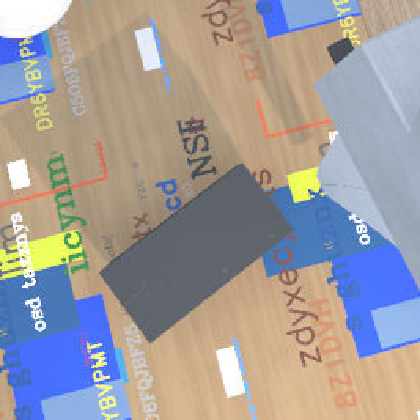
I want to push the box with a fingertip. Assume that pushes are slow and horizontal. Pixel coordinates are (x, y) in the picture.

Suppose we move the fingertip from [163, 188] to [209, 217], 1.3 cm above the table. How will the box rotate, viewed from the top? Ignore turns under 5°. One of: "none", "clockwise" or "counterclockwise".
clockwise
